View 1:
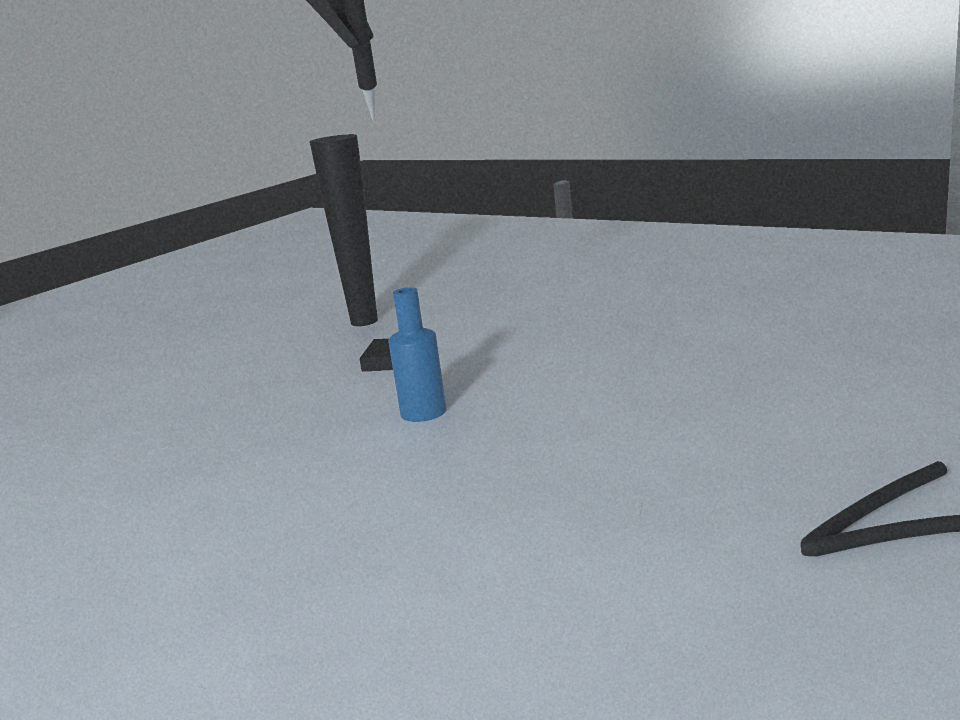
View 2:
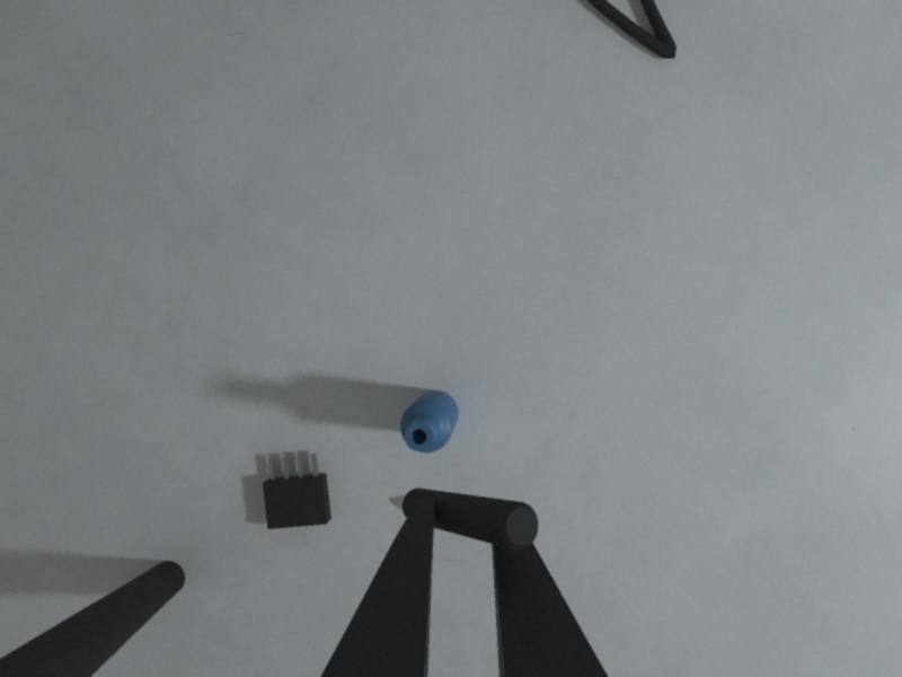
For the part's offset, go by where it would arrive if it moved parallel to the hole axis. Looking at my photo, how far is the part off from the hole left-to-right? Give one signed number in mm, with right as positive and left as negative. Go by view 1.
-2.6 mm

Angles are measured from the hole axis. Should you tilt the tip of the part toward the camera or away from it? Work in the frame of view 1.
toward

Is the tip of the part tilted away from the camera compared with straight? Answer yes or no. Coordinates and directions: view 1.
yes

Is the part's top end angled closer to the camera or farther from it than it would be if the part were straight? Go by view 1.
It's angled closer to the camera.

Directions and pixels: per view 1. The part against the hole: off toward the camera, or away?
toward the camera

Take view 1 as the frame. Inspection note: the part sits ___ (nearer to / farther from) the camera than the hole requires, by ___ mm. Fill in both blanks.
Nearer to, 2.8 mm

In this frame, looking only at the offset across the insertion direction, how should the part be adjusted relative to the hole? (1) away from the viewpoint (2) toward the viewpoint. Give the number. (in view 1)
1
